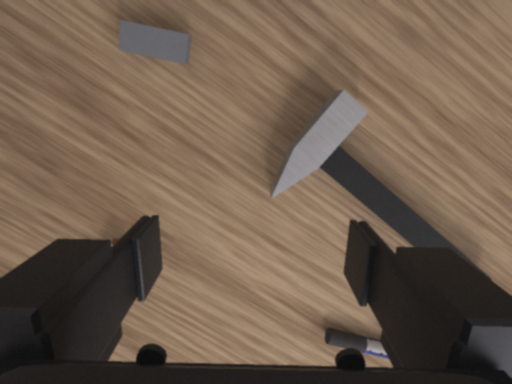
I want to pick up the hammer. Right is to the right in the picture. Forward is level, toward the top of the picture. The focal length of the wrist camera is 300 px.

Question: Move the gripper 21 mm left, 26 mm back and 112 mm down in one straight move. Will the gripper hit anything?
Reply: No

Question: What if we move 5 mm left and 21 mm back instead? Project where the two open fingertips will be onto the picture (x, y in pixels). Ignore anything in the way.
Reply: [154, 288] and [330, 292]

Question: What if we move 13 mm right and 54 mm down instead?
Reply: [213, 199] and [341, 202]

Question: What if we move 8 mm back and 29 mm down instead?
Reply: [180, 230] and [328, 233]

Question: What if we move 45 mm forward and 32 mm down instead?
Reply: [173, 121] and [334, 125]
